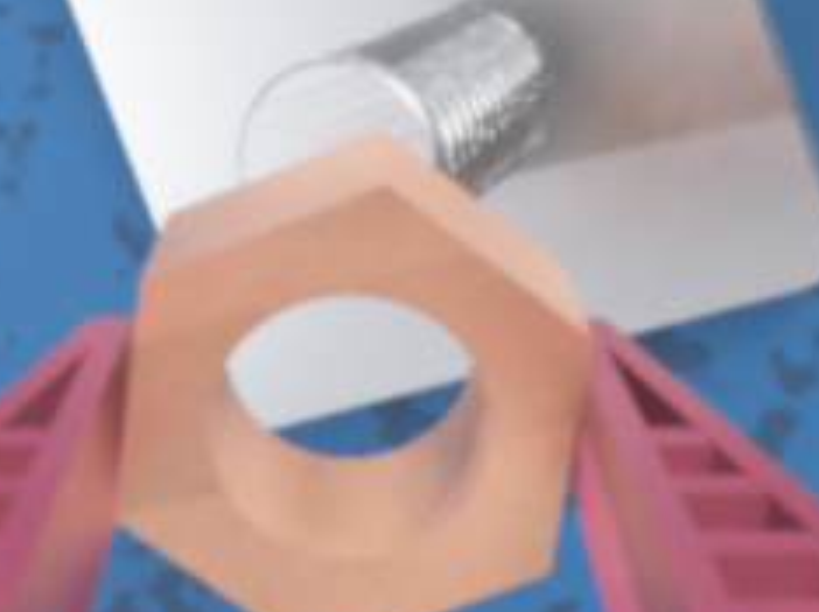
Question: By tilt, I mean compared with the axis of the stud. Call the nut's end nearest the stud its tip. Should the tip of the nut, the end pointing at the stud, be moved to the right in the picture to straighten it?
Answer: Yes
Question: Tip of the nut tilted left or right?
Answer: Left
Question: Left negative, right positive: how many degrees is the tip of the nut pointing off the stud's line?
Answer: -21°
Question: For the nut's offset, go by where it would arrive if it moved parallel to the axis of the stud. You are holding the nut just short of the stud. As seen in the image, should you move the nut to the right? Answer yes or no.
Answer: No
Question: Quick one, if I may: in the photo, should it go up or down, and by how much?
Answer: Up, 15 mm
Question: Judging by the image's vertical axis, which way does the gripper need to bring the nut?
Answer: Up
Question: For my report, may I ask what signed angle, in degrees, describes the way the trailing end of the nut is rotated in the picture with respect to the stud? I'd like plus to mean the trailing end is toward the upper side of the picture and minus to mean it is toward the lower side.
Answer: -2°
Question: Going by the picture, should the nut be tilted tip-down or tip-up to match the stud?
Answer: tip-down
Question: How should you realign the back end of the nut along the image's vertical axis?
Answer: Tilt it up
